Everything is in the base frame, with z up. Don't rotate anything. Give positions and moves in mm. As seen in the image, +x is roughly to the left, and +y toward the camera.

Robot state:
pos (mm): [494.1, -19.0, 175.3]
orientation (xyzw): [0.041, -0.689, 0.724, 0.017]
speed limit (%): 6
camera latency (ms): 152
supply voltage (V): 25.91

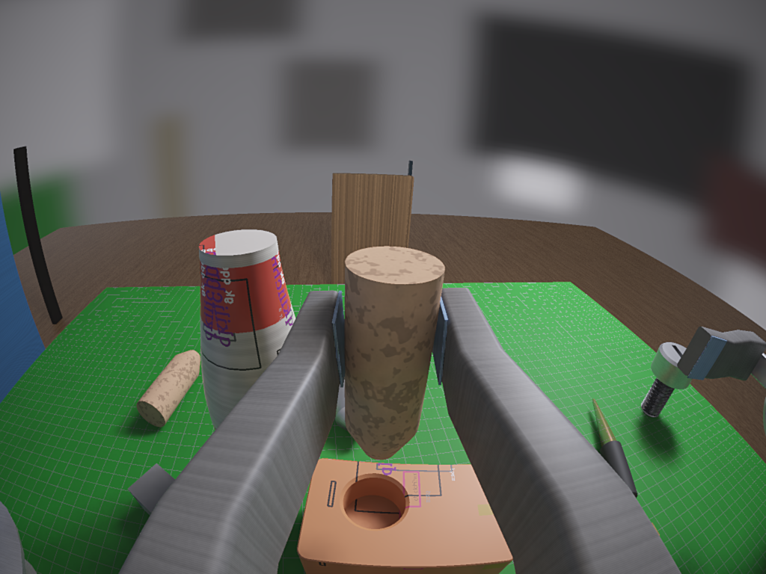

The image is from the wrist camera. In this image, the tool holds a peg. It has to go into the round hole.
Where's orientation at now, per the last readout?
[0.041, -0.689, 0.724, 0.017]

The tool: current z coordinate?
175.3 mm

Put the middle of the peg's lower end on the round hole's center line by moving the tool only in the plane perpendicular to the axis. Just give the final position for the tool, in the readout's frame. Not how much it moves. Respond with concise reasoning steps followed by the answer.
Now at [494.1, -19.0, 175.3]
Move by [0.1, -0.1, 0.0]
x: 494.1 + 0.1 = 494.2
y: -19.0 - 0.1 = -19.1
z: 175.3 + 0.0 = 175.3
Answer: [494.2, -19.1, 175.3]

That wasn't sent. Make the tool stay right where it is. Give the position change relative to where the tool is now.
[0.0, 0.0, 0.0]
